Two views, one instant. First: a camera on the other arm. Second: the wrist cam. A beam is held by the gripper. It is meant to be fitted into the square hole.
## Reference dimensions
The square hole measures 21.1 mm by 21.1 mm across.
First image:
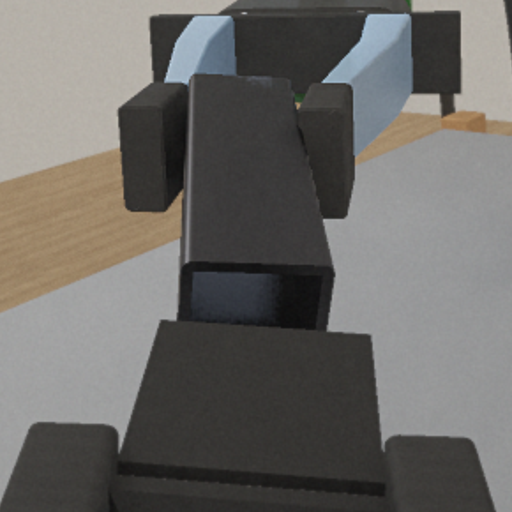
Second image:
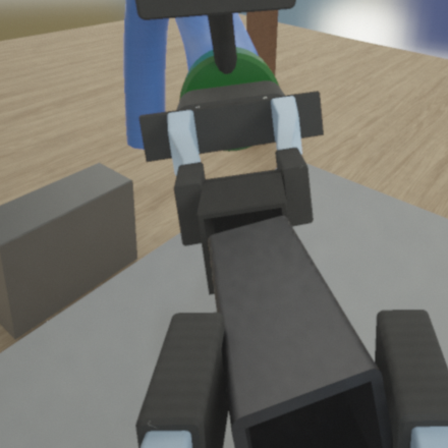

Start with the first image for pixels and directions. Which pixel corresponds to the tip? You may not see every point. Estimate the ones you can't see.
[253, 325]
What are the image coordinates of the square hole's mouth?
[262, 412]
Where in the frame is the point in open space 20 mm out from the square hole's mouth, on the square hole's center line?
[271, 309]
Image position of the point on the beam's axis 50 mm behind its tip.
[238, 138]
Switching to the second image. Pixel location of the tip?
[255, 263]
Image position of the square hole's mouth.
[247, 248]
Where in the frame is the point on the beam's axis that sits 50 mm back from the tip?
[307, 421]
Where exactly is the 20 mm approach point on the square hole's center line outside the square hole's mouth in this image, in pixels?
[248, 295]
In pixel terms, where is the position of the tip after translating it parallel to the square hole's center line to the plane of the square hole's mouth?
[254, 238]
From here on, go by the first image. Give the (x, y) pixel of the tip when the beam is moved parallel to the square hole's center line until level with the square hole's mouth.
[244, 390]
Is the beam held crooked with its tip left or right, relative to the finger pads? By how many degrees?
right, 14°
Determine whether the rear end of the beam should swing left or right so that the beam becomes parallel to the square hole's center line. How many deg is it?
right, 8°
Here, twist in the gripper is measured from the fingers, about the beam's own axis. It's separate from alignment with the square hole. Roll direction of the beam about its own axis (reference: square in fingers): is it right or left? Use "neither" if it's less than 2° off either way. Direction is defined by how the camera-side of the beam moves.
right
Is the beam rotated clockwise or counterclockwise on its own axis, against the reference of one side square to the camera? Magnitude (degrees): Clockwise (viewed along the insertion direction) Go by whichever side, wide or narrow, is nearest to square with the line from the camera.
counterclockwise, 9°
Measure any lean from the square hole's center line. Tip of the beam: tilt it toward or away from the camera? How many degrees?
Toward, 5°
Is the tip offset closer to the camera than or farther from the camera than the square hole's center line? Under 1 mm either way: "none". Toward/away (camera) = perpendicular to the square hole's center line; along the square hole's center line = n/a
closer
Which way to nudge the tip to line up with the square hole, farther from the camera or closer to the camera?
farther
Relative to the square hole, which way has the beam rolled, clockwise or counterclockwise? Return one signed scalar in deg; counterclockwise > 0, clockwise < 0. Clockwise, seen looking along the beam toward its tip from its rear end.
3
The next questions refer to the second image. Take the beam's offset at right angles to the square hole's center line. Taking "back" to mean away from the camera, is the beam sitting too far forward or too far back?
too far forward
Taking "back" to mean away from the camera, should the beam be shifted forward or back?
back
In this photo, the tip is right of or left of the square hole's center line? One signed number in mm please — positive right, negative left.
2
